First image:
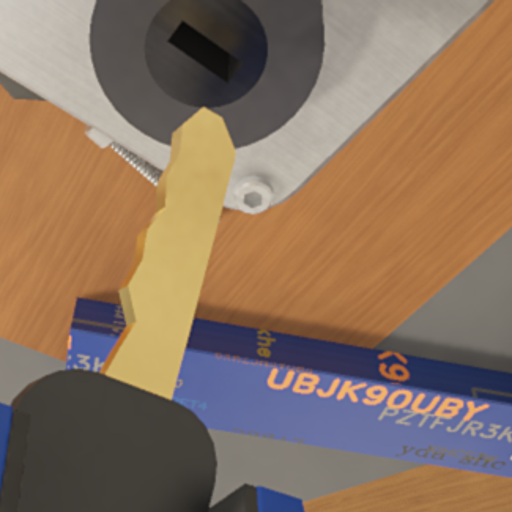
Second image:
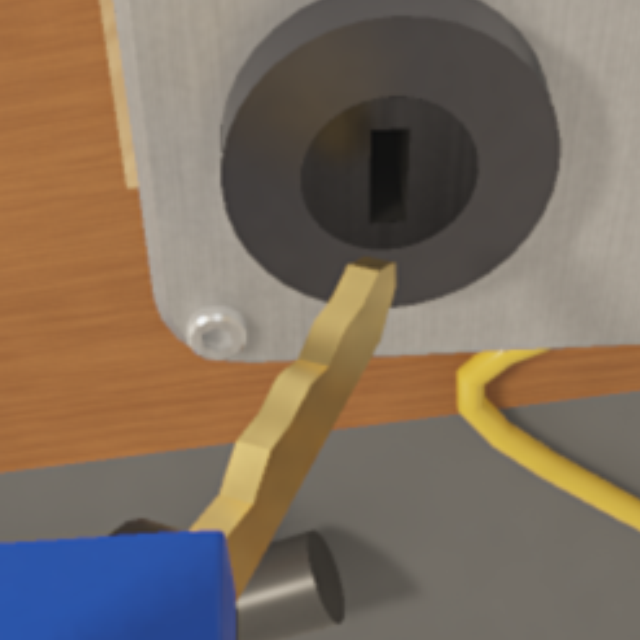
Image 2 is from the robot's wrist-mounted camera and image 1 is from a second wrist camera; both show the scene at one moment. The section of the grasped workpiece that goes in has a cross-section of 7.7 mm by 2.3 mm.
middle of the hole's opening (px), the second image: (388, 176)
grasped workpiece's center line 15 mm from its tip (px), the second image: (298, 413)
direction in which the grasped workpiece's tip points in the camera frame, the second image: [0.43, -0.74, 0.52]
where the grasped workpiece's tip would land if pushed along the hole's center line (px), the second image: (371, 196)
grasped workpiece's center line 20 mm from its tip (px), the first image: (158, 289)
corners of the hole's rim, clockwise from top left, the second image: (370, 129), (410, 127), (406, 221), (368, 223)
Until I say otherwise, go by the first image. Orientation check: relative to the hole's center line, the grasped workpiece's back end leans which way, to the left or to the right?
left
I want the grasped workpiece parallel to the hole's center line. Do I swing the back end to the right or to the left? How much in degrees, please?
10 degrees right
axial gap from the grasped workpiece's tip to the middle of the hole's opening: 9 mm
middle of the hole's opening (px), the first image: (205, 52)
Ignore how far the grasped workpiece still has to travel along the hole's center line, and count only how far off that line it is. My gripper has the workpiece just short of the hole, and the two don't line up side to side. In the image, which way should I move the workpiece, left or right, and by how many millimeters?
Left, 1 mm
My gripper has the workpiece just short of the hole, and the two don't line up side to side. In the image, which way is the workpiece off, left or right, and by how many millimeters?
Right, 1 mm
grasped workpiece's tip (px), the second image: (380, 271)
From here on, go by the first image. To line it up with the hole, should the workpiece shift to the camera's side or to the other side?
the camera's side
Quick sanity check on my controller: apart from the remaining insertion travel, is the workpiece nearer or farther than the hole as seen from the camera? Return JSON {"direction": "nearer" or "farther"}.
{"direction": "farther"}
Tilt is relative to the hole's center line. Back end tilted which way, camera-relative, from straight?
Away from the camera.
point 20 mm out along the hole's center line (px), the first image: (195, 161)
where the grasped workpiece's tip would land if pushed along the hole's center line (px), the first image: (211, 69)
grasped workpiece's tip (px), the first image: (207, 117)
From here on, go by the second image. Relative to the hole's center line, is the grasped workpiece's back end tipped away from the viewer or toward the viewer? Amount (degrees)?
1 degree away
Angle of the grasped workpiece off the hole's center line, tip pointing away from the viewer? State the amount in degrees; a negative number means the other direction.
-1
